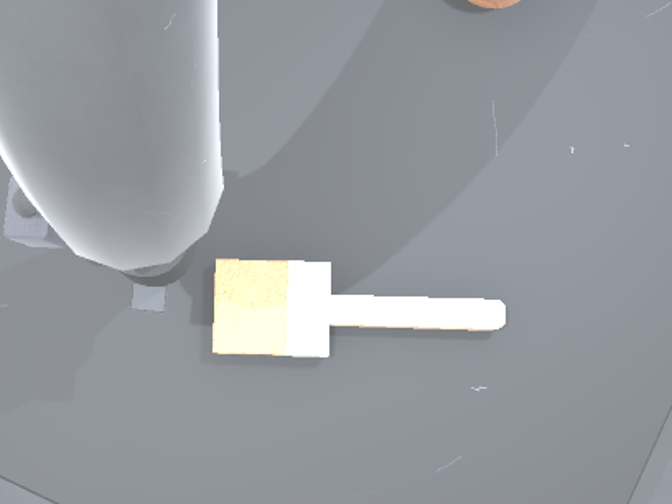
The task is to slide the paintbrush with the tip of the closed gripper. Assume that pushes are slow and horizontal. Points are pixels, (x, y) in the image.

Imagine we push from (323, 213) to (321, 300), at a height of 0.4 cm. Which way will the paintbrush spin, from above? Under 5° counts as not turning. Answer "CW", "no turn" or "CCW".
no turn
